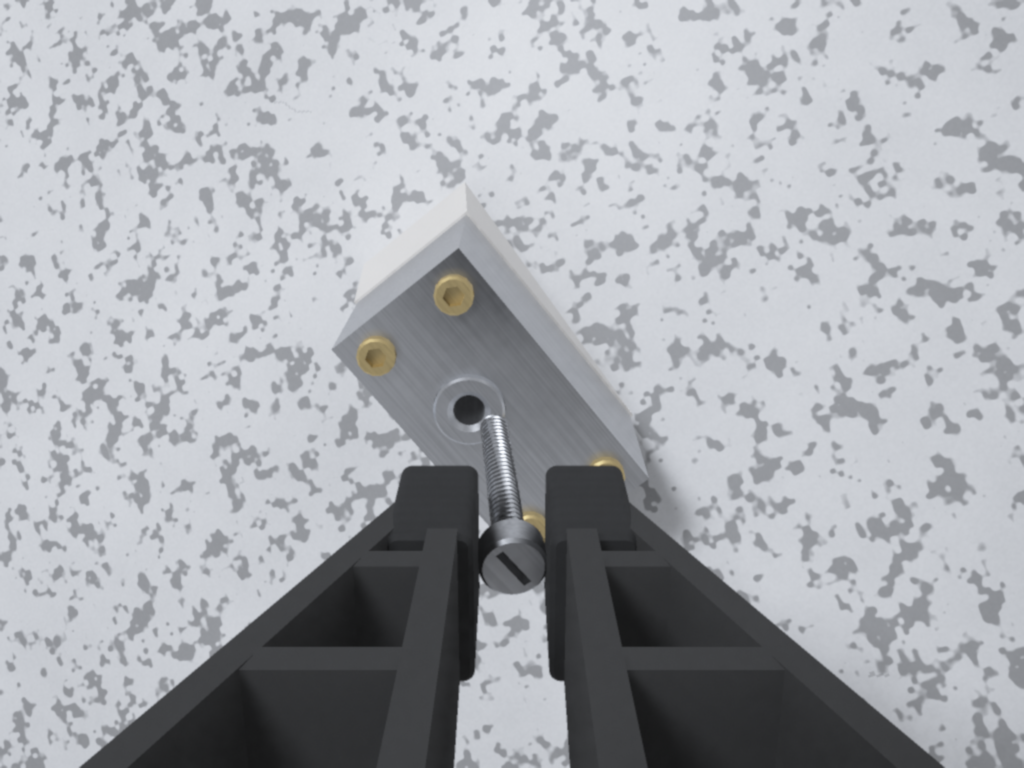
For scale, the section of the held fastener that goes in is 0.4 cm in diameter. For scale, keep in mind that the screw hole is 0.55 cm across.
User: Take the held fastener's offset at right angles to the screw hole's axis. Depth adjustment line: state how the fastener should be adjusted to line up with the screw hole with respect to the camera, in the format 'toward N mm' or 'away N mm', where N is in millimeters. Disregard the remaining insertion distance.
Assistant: away 11.1 mm
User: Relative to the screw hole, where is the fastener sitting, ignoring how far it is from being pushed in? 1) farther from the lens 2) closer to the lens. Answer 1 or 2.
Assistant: 2
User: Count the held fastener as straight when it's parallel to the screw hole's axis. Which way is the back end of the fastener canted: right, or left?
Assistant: It's canted right.
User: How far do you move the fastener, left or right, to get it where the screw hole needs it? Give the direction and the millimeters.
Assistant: 4.0 mm left
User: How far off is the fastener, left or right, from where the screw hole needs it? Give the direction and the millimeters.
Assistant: 4.0 mm right
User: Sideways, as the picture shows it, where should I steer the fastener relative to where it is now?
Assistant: Further left
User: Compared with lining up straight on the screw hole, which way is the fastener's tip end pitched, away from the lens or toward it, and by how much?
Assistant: Toward the lens, 7°
